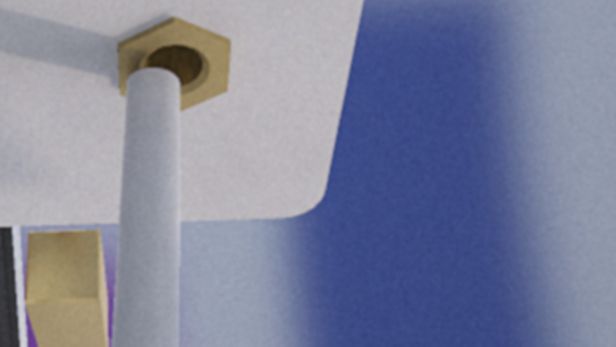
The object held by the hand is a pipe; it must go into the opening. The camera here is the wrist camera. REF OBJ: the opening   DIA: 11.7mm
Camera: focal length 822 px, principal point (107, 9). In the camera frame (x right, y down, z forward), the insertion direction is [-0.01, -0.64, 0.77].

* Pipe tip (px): (153, 84)
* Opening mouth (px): (174, 70)
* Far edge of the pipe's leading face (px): (155, 100)
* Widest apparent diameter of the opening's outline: 59 px
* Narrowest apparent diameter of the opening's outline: 42 px
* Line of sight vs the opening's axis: 44.0 deg
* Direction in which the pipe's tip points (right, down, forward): [0.06, -0.73, 0.68]
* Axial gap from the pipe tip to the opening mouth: 2.5 mm
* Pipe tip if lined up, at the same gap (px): (174, 79)
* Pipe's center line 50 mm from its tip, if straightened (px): (169, 322)
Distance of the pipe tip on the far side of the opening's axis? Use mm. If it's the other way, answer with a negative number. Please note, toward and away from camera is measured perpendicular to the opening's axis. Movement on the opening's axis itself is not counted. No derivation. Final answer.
0.9
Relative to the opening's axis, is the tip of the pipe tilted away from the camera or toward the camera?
Toward
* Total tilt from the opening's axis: 8.5 deg
